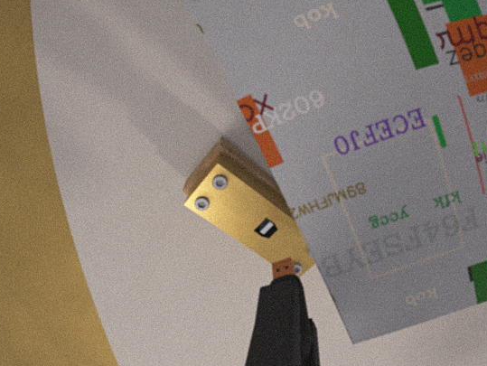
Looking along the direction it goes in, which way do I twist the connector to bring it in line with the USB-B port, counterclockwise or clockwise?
Twist it 27.9° counterclockwise.
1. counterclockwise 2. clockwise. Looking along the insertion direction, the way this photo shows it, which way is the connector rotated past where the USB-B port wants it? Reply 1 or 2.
2
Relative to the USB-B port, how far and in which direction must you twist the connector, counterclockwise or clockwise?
Twist it 27.9° counterclockwise.
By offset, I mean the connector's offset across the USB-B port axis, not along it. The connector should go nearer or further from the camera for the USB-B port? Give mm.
Nearer, 6.2 mm.
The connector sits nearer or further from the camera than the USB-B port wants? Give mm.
Further, 6.2 mm.
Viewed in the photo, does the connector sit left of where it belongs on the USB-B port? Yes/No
No
